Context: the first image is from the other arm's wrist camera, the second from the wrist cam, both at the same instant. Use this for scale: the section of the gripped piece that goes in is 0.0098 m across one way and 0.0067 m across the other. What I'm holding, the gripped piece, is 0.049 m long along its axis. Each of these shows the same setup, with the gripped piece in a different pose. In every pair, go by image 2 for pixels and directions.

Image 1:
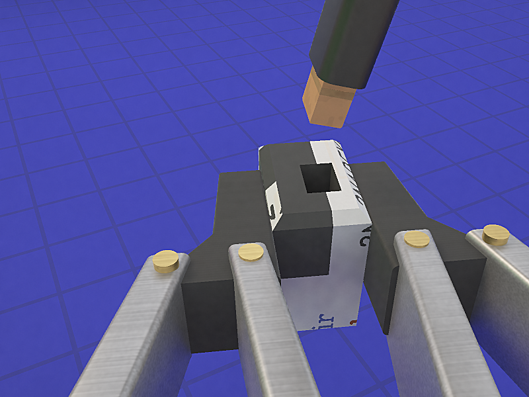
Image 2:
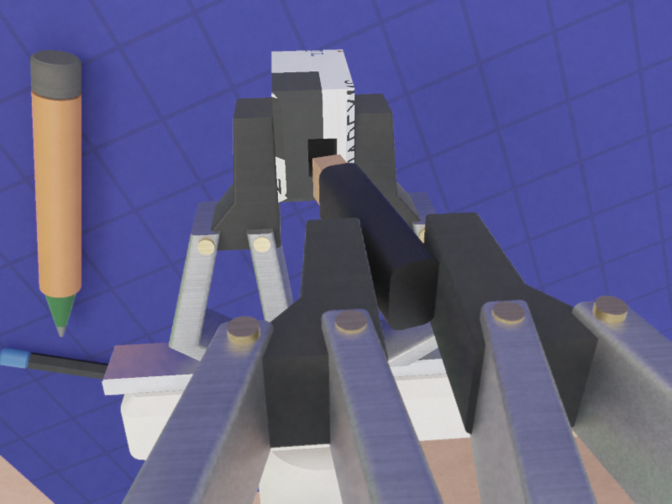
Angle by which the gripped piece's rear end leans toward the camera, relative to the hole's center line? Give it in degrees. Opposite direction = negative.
-2

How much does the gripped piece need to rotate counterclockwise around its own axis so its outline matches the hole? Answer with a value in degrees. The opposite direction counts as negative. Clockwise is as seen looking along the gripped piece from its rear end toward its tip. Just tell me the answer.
0

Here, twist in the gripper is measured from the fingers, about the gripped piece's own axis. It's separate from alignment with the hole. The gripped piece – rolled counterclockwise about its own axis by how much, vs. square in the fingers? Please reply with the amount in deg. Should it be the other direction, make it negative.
0
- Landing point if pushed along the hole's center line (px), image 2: (322, 149)
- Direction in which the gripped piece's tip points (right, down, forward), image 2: [-0.33, -0.52, 0.79]

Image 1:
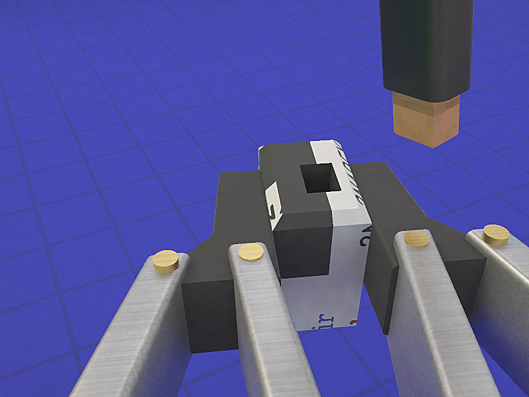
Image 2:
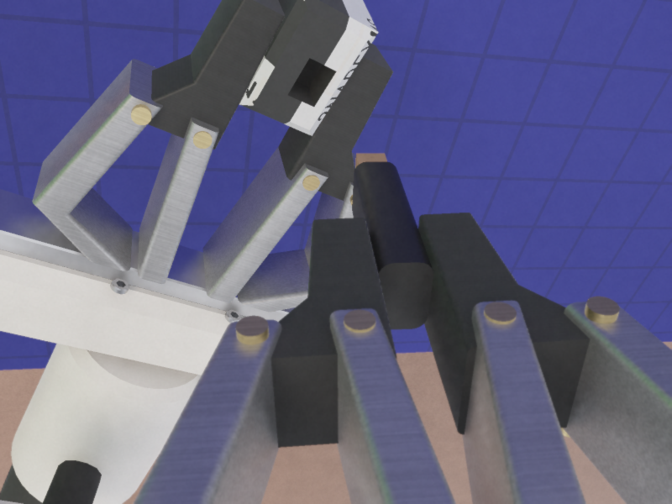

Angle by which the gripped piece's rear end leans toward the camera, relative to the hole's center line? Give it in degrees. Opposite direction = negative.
10

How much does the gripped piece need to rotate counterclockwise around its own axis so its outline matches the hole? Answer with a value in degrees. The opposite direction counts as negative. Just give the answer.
-28

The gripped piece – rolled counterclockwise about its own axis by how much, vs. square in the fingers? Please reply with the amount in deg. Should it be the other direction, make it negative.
-2

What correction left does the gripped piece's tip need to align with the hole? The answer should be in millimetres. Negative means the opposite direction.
6.6
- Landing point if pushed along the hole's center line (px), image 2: (357, 138)
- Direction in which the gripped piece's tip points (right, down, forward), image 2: [-0.08, -0.55, 0.83]

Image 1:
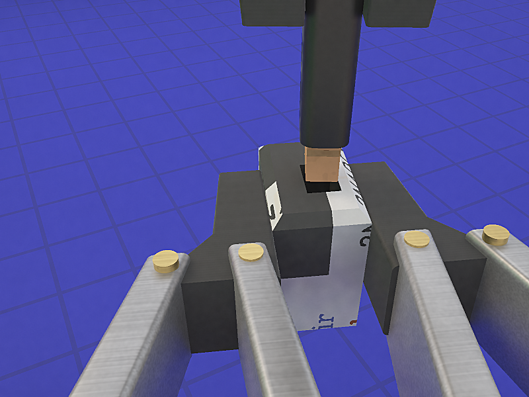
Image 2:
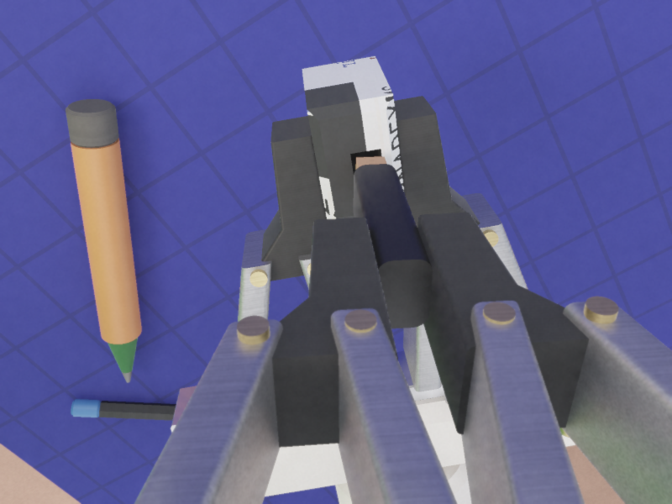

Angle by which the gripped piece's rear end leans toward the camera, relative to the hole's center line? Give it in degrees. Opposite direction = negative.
0

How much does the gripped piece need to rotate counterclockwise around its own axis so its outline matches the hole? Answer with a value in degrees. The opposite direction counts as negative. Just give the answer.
8

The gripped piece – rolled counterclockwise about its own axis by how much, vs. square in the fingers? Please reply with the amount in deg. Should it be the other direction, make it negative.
0

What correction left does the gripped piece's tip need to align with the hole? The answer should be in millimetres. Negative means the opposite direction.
0.0
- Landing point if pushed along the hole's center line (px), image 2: (368, 171)
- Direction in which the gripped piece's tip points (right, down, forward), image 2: [-0.08, -0.52, 0.85]

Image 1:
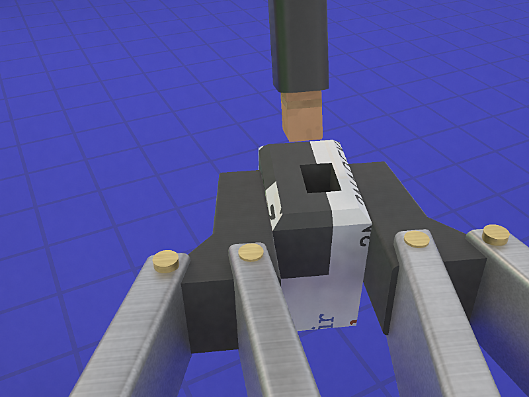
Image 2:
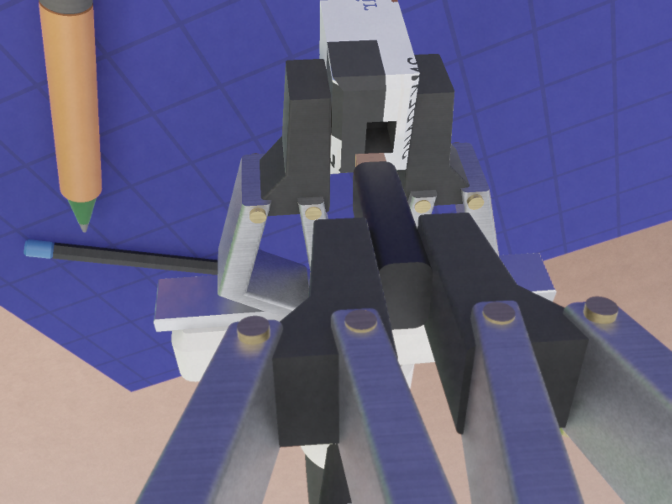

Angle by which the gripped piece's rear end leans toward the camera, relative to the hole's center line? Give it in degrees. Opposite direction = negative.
18

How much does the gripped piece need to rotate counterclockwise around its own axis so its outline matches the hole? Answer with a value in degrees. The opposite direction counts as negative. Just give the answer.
0

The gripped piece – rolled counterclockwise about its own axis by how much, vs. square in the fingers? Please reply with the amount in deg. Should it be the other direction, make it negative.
0

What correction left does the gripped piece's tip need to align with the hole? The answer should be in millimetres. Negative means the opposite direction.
-4.3
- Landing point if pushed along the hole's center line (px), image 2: (362, 139)
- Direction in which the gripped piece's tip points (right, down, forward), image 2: [-0.08, -0.55, 0.83]
